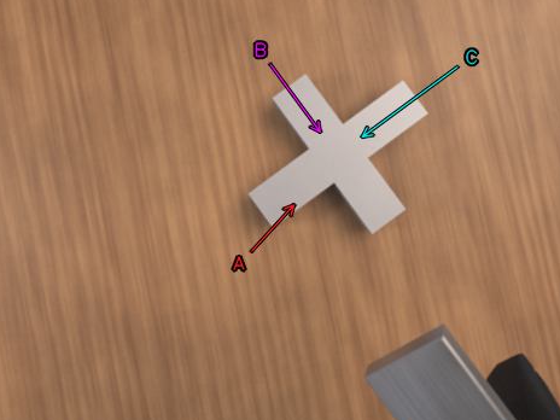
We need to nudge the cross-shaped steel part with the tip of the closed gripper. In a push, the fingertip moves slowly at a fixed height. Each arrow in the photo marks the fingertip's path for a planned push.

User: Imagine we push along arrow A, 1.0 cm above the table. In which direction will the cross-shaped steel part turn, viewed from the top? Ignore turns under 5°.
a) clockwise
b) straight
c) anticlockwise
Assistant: b
